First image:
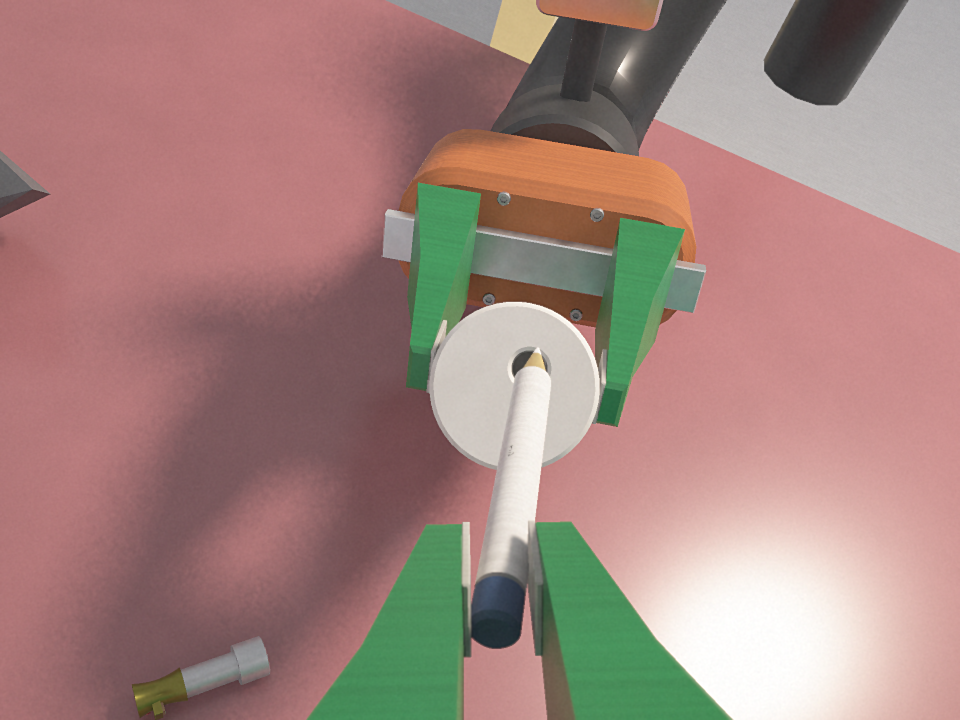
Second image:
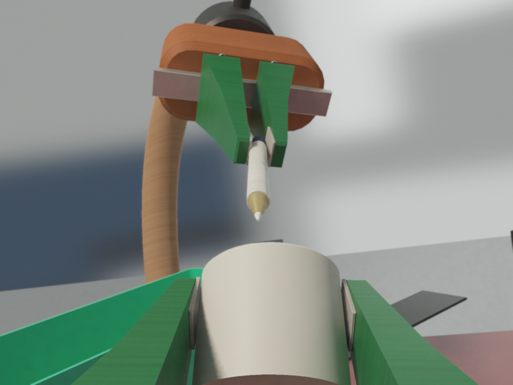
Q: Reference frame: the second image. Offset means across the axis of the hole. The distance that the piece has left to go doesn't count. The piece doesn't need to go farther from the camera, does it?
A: Yes, it does.
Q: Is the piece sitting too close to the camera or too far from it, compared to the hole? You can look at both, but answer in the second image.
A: Too close
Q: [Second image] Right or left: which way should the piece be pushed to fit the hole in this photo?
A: It should be pushed to the right.
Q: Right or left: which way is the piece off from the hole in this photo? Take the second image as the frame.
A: It's off to the left.
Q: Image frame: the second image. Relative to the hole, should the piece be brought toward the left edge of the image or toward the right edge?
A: It should be brought toward the right edge.
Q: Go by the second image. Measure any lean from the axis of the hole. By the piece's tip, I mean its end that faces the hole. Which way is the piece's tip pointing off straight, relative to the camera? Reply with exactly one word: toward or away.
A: toward
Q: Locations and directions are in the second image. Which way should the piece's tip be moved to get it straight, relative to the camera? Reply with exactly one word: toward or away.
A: away
